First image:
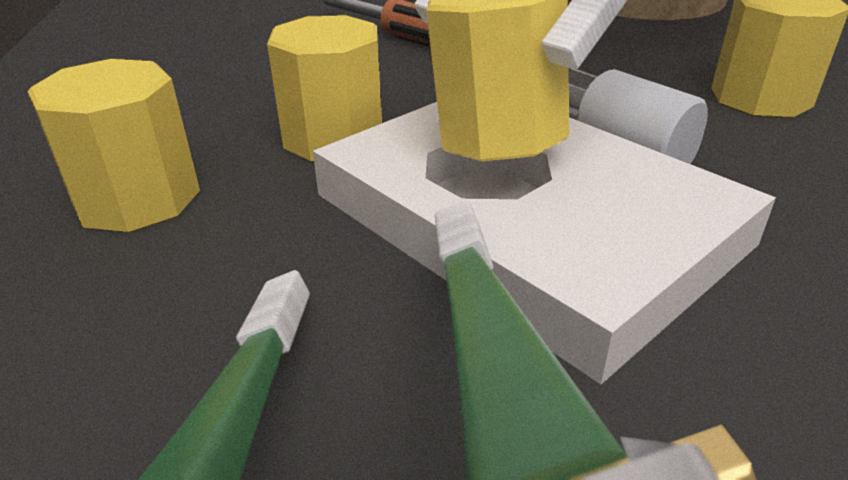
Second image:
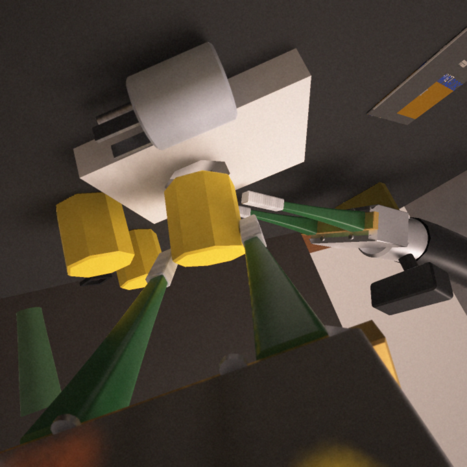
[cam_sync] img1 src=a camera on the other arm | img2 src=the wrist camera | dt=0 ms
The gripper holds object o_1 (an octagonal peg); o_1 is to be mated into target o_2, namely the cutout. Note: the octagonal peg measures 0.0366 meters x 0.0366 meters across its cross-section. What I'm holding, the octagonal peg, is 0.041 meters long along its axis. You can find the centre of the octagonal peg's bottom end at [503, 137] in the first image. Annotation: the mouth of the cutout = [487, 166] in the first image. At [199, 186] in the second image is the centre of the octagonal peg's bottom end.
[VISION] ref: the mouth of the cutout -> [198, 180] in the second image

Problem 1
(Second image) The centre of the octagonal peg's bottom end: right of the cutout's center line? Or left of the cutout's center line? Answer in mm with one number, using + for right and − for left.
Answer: -0.5
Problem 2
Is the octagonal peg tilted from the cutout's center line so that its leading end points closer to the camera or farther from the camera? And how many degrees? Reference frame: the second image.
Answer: 1° closer
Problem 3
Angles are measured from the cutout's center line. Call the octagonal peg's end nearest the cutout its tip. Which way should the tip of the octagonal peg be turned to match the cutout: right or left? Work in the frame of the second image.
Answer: Left
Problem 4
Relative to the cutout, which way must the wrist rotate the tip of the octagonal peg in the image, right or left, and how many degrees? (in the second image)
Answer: Left, 10 degrees
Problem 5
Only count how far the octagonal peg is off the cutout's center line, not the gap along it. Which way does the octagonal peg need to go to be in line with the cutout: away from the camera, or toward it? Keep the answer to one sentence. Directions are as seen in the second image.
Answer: It needs to go away from the camera.
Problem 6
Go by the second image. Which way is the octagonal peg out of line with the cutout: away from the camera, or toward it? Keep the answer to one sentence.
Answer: It is out of line toward the camera.
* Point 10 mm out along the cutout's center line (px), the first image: [489, 136]
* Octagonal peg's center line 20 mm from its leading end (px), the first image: [499, 71]
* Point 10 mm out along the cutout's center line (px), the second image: [203, 194]
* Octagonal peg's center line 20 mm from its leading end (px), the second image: [205, 220]
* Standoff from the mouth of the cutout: 7.6 mm
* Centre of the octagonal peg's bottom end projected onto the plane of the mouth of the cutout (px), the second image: [195, 175]
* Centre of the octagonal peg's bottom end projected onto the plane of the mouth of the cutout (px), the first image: [502, 159]
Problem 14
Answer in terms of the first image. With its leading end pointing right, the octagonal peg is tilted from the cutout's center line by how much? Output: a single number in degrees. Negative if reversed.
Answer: +7
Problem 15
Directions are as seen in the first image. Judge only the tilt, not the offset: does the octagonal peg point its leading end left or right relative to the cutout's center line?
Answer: Right
